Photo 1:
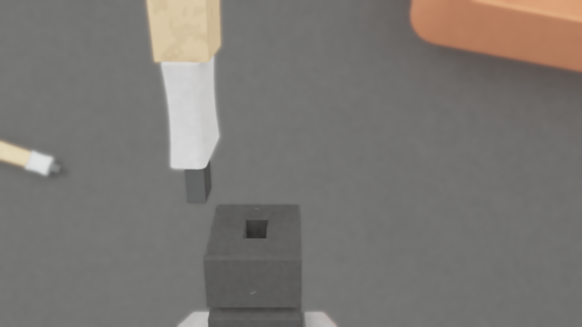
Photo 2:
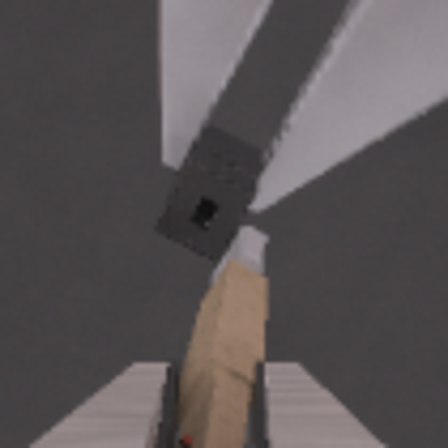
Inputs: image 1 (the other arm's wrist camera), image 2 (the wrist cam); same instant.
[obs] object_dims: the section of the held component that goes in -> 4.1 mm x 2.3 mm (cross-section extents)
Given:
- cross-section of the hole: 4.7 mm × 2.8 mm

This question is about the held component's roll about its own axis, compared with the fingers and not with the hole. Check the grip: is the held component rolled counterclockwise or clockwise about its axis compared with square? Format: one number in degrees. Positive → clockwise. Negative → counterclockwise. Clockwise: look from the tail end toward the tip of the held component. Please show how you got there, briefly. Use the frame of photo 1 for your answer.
Across its tip, its midline runs from [190, 196] to [208, 196]
Square in the fingers, that would run from [191, 198] to [208, 194]
So it's rolled about 31° clockwise
Final answer: 31
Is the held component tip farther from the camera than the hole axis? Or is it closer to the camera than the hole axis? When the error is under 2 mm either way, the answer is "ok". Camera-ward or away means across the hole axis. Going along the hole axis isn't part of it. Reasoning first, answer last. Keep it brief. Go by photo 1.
Photo 1: tip at [199, 196], hole at [255, 227]
Photo 2: tip at [241, 243], hole at [204, 213]
Let g be the gap along the axis, d the offset away from photo 1's camera, and s the offset to the right in photo 1
s ≈ -6.8 mm
In photo 1 it looks 4.2 mm out along the axis: 0.86 g + 0.51 d + 0.03 s = 4.2
In photo 2 it looks 3.1 mm out along the axis: 0.34 g + 0.93 d - 0.1 s = 3.1
Solving: g = 4.6 mm, d = 0.9 mm
Final answer: ok
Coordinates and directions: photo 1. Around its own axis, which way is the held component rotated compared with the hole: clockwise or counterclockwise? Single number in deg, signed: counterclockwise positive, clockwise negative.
-3
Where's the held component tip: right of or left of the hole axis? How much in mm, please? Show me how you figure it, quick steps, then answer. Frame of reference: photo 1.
Tip at [199, 196], hole at [255, 227]
Gap along the axis ≈ 4.5 mm
Pushed straight in, it lands at [202, 227]
Its miss has a component of 53.5 px left
Scale that way ≈ 7.92 px/mm
Offset = 53.5 / 7.92 = 6.8 mm
Final answer: left, 6.8 mm
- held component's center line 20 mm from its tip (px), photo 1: [188, 34]
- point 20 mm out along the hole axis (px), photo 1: [251, 74]
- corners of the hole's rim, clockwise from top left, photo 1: [245, 218], [267, 218], [266, 237], [243, 237]
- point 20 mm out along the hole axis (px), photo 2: [192, 260]
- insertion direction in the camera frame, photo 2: [0.03, -0.39, 0.92]
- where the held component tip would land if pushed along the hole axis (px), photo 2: [242, 233]
